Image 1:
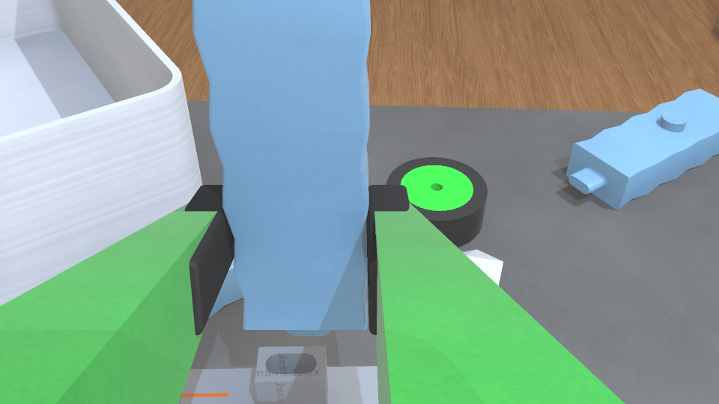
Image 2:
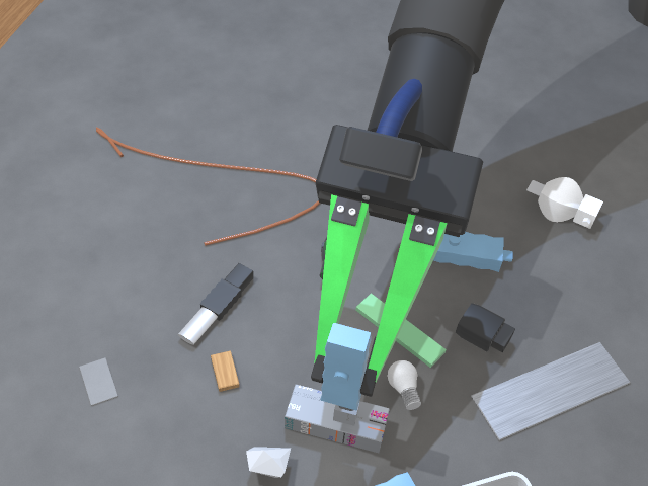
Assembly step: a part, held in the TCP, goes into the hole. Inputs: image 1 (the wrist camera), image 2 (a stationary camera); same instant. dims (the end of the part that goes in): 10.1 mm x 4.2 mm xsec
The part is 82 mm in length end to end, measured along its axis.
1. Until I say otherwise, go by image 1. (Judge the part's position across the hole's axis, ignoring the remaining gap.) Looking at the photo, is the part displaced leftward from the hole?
No
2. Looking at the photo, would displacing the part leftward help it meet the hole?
Yes
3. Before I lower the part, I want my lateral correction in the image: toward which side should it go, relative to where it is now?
The left.
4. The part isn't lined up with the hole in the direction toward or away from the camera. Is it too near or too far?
Too far
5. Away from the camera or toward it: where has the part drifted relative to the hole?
Away from it
